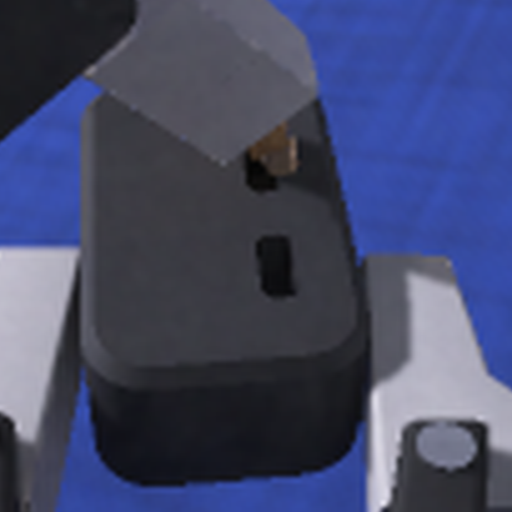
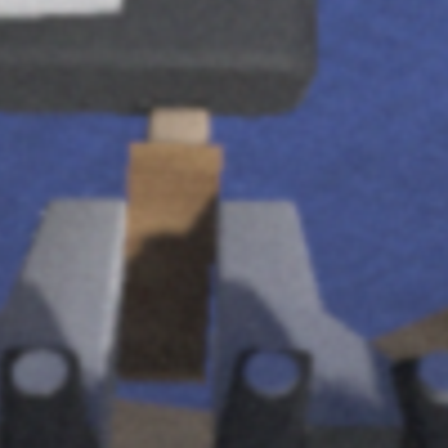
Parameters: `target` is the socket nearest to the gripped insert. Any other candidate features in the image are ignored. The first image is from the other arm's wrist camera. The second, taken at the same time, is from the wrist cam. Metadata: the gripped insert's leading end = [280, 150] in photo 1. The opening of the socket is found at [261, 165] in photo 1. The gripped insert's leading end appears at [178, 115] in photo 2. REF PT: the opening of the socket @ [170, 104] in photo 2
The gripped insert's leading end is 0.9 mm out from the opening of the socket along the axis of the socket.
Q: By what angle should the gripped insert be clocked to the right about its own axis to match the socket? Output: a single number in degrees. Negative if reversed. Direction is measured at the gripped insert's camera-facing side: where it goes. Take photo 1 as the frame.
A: -1
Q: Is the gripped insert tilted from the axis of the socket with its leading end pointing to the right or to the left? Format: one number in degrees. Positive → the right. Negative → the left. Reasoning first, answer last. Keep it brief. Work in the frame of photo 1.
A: Leading end at [280, 150]
10 mm back along its center line: [246, 79]
If it were straight, that would be at [283, 69]
The difference has a component of 36.7 px to the left
At about 10.85 px/mm, that's 36.7 / 10.85 = 3.4 mm
Its rear end leans asin(3.4 / 10) = 20° that way, so its leading end points to the right
=> 20
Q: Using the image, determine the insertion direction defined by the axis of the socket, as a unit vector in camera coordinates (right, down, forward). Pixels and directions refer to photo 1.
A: [-0.03, 0.73, 0.69]
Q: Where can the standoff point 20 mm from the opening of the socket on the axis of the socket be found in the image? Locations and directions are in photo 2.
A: [166, 280]
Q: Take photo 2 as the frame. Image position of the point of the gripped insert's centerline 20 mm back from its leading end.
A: [168, 274]
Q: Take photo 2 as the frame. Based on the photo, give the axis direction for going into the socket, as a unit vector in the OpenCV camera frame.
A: [0.00, -0.98, 0.20]
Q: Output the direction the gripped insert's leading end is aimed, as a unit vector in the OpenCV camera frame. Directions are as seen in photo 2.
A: [0.01, -0.85, 0.53]
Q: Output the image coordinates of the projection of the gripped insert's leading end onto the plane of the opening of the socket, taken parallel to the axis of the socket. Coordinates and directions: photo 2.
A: [178, 108]
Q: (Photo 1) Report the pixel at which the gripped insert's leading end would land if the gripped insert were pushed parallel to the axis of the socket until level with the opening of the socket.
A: [280, 157]
